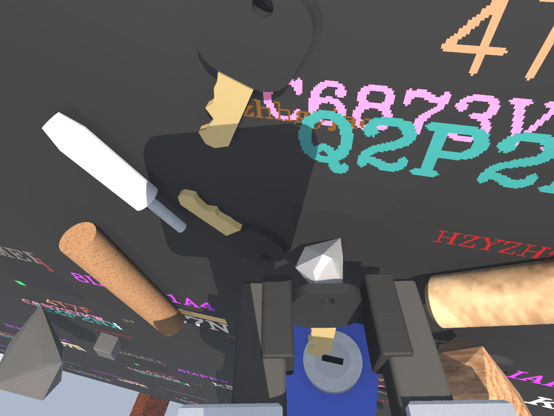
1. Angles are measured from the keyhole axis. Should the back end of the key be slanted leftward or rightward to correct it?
It should be slanted leftward.
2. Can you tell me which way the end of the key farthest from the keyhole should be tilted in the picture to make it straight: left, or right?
Left
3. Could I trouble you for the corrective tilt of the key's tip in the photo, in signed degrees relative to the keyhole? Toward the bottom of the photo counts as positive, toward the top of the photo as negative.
-7°
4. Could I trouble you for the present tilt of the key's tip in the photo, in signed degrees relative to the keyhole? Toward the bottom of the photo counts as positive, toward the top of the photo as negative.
+7°
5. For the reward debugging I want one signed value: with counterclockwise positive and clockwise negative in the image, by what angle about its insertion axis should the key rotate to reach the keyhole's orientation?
-15°
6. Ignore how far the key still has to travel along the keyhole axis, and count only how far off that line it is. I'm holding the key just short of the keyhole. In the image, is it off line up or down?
down
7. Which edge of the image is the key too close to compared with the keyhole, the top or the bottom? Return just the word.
bottom
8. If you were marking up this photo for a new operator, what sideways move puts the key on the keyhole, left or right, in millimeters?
Right, 6 mm
